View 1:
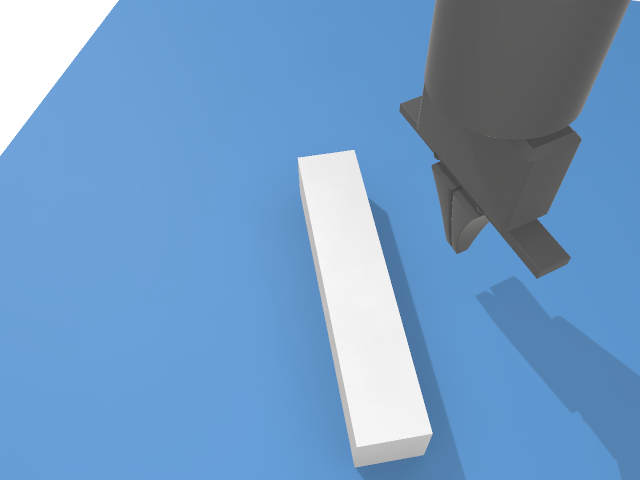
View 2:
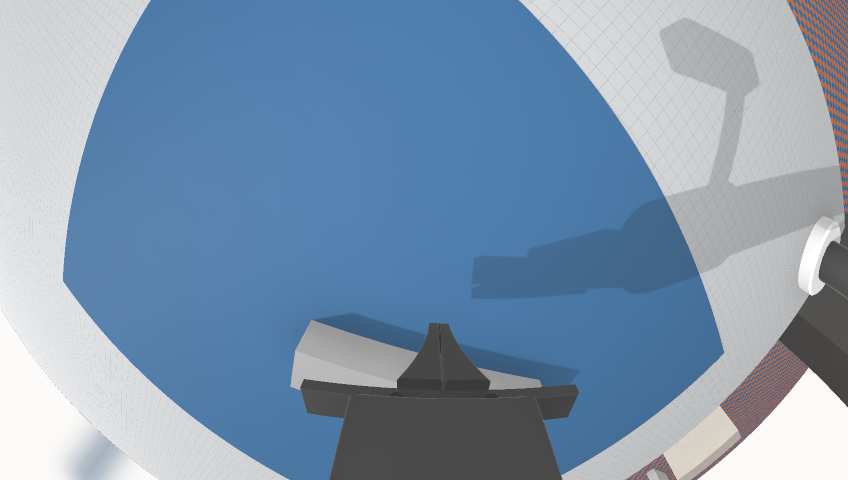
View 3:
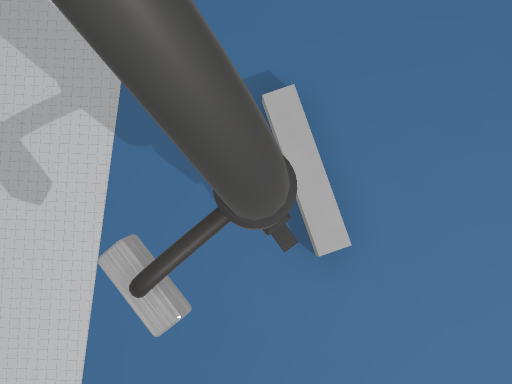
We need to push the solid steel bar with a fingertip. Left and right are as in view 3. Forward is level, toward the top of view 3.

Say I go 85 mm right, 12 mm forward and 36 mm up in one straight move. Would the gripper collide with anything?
No.
